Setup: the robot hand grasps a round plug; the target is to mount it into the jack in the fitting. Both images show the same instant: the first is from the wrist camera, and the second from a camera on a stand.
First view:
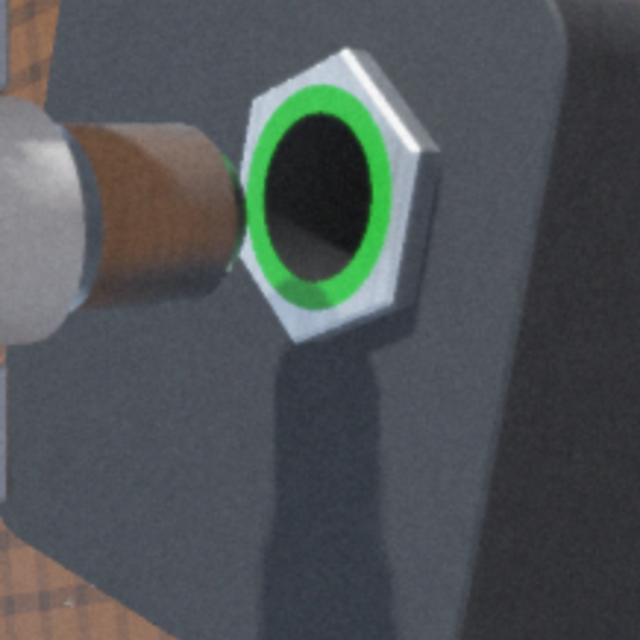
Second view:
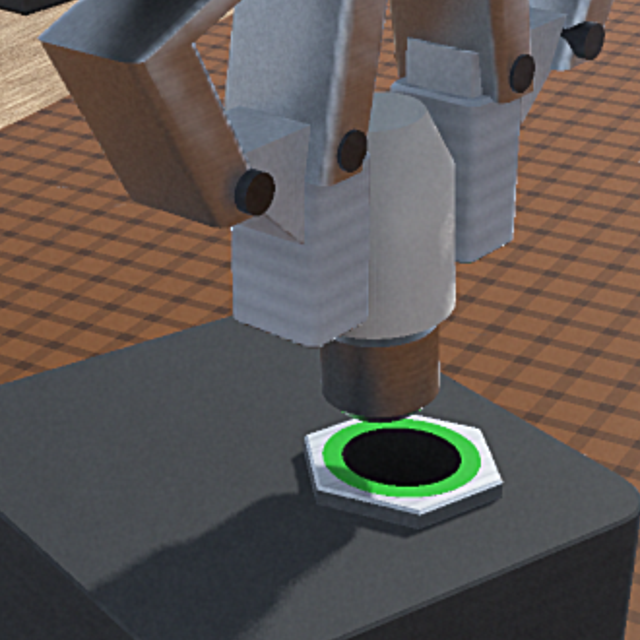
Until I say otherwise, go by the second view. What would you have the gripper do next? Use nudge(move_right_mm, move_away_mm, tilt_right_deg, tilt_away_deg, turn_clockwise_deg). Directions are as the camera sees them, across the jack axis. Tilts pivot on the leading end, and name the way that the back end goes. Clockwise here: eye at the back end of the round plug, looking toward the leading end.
nudge(2.9, -0.2, 4, 3, 0)
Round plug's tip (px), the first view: [211, 211]
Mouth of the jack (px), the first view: [316, 197]
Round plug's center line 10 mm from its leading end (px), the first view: [78, 217]
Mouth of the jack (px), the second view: [401, 456]
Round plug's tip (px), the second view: [380, 401]
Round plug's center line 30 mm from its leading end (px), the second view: [374, 179]
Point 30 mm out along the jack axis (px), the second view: [414, 236]
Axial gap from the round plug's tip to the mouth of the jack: 7.5 mm
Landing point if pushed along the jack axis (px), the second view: [378, 454]
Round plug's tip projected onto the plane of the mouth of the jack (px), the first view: [297, 214]

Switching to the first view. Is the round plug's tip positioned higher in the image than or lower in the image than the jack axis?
Lower

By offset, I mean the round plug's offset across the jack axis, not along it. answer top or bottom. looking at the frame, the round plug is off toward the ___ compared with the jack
bottom
